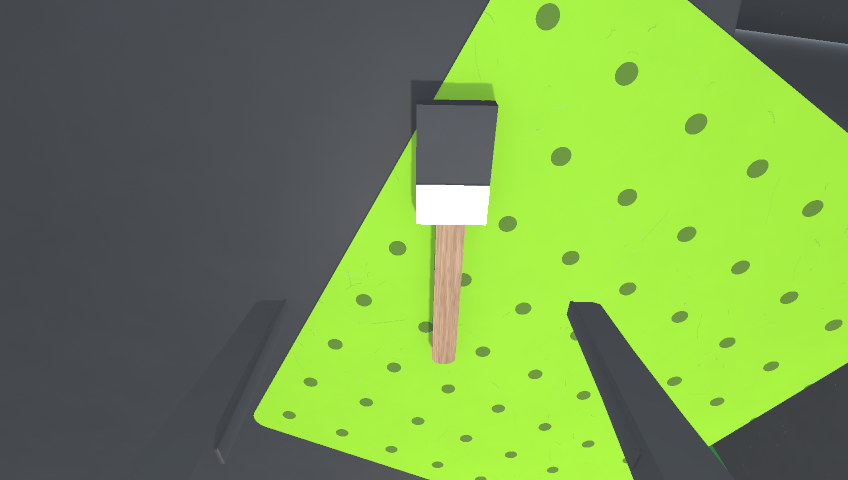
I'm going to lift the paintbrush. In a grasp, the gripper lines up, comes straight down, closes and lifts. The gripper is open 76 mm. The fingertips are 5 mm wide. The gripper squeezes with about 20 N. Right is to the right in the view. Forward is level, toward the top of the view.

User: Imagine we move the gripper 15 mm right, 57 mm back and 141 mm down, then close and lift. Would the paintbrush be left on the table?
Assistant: No.

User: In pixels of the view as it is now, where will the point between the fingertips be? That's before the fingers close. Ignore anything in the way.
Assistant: (450, 227)

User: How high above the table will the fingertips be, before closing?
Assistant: 3 mm
